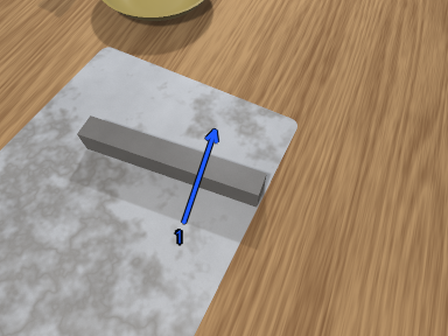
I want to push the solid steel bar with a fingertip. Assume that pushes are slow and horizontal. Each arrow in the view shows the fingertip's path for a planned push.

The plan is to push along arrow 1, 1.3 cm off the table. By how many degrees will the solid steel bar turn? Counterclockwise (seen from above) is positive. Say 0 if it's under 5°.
39
